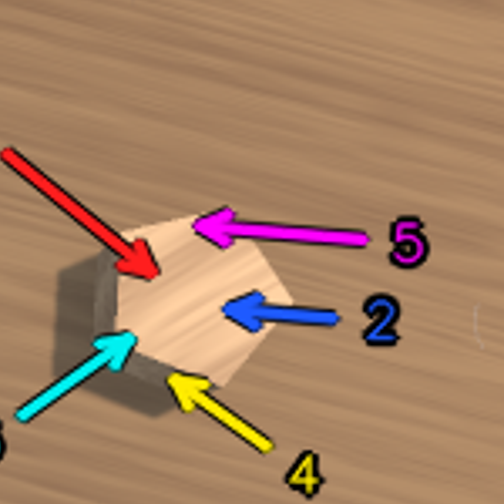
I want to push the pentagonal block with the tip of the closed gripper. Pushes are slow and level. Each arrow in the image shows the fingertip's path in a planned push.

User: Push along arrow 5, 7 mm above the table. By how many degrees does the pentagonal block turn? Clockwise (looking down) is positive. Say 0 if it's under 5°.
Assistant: -24
